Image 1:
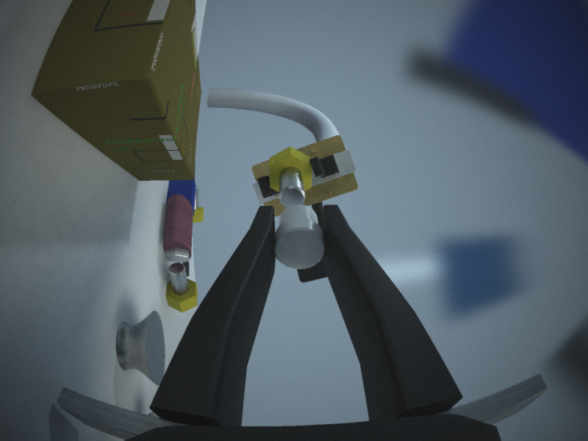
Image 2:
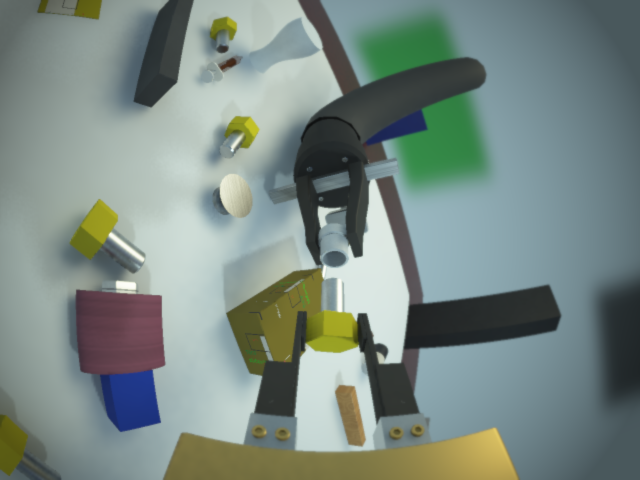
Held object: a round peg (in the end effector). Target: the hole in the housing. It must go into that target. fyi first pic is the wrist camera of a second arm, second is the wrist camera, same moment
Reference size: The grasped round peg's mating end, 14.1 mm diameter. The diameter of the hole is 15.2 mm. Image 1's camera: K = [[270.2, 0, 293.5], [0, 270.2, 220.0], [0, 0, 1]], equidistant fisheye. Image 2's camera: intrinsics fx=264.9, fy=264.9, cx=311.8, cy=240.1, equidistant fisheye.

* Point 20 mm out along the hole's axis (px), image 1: (297, 202)
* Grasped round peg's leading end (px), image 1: (292, 198)
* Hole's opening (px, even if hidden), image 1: (298, 220)
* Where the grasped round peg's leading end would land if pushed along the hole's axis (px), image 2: (332, 264)
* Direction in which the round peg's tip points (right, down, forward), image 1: [0.04, 0.57, -0.82]

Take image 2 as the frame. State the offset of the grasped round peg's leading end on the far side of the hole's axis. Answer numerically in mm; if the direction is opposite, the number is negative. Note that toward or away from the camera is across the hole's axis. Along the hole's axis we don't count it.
5.4
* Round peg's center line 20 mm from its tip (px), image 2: (332, 311)
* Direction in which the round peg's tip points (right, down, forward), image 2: [0.05, -0.74, 0.67]
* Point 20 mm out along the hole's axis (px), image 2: (335, 283)
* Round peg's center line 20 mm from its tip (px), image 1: (291, 181)
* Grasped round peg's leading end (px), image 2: (332, 282)

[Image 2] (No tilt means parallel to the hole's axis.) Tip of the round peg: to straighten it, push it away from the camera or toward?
Away

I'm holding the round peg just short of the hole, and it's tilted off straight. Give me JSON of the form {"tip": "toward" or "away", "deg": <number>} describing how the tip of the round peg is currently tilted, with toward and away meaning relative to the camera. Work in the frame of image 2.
{"tip": "toward", "deg": 4}
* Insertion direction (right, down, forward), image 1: [0.01, 0.51, -0.86]
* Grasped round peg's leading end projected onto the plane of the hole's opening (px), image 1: (292, 212)
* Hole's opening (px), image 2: (334, 259)
